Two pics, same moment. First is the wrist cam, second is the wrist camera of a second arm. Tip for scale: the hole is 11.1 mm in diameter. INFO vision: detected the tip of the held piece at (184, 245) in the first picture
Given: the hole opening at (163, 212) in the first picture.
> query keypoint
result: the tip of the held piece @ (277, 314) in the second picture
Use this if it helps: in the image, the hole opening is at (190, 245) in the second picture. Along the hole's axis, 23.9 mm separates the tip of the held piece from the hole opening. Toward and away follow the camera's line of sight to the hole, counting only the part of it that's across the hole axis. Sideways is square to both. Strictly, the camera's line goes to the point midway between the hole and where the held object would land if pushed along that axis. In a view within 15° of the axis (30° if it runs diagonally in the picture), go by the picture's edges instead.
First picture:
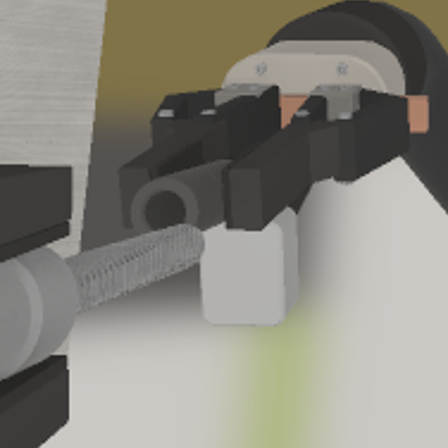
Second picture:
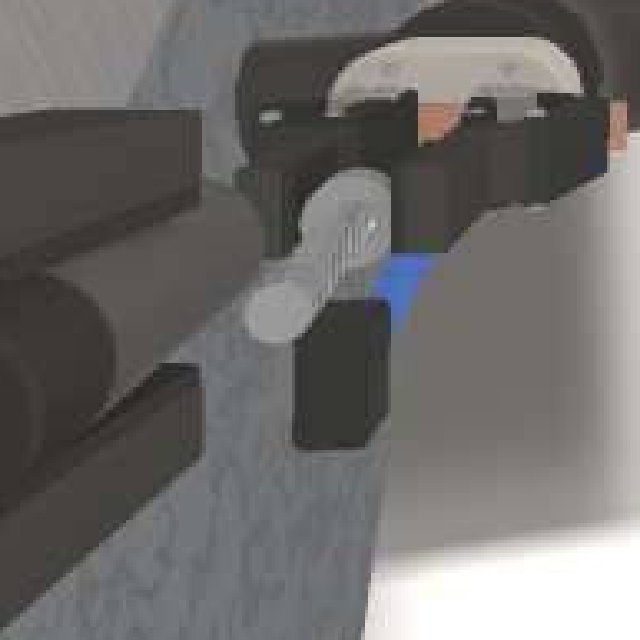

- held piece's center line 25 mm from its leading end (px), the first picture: (120, 268)
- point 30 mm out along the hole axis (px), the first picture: (91, 240)
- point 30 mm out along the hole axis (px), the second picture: (275, 189)
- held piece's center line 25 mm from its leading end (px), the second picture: (317, 263)
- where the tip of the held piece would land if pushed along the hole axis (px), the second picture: (210, 381)
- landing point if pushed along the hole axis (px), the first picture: (230, 222)
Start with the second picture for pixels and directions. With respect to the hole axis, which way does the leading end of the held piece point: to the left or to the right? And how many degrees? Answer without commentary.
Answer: 4° right
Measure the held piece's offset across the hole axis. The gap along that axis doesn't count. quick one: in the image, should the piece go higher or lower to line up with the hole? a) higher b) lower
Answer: a
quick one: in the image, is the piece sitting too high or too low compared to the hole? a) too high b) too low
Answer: b
